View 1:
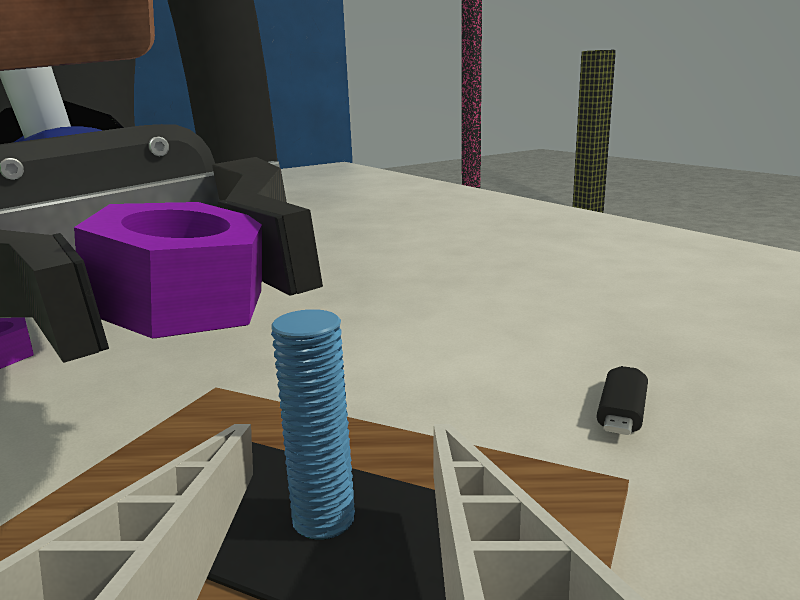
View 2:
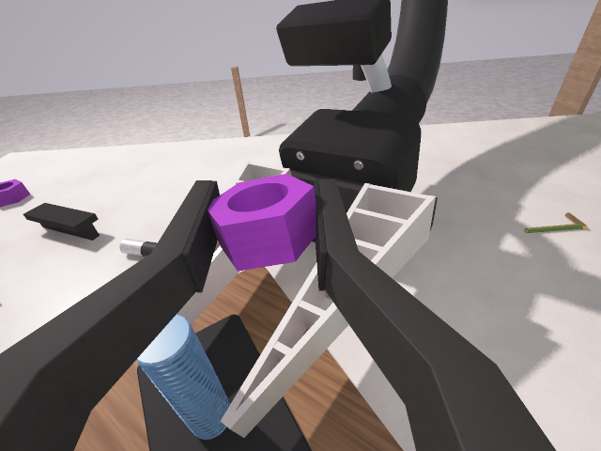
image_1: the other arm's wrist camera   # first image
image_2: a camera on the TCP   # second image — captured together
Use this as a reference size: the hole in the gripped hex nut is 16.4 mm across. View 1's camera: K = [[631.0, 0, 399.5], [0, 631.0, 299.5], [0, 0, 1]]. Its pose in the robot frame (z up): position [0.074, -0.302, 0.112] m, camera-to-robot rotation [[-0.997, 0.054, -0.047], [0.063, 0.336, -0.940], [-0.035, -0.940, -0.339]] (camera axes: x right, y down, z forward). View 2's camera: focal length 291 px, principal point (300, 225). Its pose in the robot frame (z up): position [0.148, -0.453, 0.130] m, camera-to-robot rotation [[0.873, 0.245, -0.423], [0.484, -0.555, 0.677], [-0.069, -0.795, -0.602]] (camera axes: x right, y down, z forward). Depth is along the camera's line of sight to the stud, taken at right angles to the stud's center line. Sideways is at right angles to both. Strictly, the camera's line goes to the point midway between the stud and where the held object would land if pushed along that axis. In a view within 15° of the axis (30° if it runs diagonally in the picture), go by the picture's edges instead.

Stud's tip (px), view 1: (305, 320)
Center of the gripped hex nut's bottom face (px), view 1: (177, 301)
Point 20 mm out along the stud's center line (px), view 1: (297, 233)
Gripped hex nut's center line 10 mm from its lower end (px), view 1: (177, 244)
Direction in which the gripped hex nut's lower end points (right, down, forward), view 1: [-0.12, 0.93, 0.36]
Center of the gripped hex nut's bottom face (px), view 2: (270, 238)
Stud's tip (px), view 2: (161, 336)
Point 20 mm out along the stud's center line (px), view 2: (130, 288)
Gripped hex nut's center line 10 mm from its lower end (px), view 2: (261, 208)
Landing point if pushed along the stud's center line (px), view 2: (277, 279)
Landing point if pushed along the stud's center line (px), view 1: (192, 391)
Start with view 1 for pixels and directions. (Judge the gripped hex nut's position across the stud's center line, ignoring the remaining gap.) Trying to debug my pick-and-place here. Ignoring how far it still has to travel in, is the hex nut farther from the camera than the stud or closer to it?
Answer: Closer
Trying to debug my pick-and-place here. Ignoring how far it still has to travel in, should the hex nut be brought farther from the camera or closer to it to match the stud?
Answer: Farther
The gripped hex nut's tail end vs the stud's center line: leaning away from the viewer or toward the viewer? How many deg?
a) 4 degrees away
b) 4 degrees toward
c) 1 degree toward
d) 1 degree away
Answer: b
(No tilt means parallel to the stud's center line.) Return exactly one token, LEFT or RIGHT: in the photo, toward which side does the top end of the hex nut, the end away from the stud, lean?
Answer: RIGHT
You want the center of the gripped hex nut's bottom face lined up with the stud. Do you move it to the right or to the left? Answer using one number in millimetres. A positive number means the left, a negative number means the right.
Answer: -23.2
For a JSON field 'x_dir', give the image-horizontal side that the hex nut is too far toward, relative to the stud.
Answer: left
